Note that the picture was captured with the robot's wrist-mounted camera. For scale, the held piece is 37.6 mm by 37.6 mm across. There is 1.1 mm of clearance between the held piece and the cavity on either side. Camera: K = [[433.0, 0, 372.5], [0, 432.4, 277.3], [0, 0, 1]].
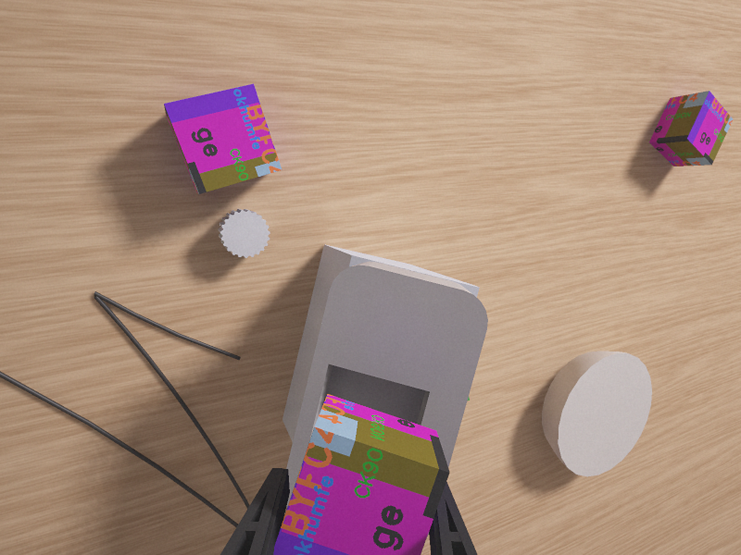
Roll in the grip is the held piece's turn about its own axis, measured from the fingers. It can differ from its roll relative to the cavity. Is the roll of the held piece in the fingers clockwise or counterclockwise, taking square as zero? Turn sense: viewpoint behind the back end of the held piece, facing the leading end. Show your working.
Across its leading end, its midline runs from x=309, y=447 to x=417, y=483
Square in the fingers, that would run from x=306, y=462 to x=420, y=468
So it's rolled about 16° clockwise
Answer: Clockwise
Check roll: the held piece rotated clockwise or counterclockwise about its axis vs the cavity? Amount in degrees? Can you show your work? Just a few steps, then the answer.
Across its leading end, its midline runs from x=309, y=447 to x=417, y=483
Matched to the cavity, that would run from x=308, y=451 to x=419, y=479
So it's rolled about 4° clockwise
Answer: Clockwise, 4 degrees
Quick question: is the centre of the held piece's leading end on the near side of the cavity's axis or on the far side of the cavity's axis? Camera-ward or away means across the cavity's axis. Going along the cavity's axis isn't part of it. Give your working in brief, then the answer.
Leading end at x=363, y=465, cavity at x=366, y=426
Gap along the axis ≈ 24.2 mm
Pushed straight in, it lands at x=370, y=433
Its miss has a component of 5.7 px to the far side
Scale that way ≈ 2.51 px/mm
Offset = 5.7 / 2.51 = 2.3 mm
Answer: Far side
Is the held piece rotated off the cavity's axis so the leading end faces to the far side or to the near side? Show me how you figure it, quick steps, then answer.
Leading end at x=363, y=465
20 mm back along its center line: x=360, y=499
If it were straight, that would be at x=355, y=500
The difference has a component of 2.8 px to the near side
At about 3.36 px/mm, that's 2.8 / 3.36 = 0.8 mm
Its back end leans asin(0.8 / 20) = 2° that way, so its leading end points to the far side
Answer: Far side
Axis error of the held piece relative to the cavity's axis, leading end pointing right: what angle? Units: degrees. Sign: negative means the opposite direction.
-4
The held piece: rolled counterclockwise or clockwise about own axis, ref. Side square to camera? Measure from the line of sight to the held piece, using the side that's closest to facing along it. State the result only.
Clockwise
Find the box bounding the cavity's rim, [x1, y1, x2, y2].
[304, 364, 429, 488]
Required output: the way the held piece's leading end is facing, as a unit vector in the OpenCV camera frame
[0.02, -0.04, 1.00]
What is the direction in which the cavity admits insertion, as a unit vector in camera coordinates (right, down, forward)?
[0.09, -0.07, 0.99]
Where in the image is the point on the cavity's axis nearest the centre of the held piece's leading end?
x=358, y=457
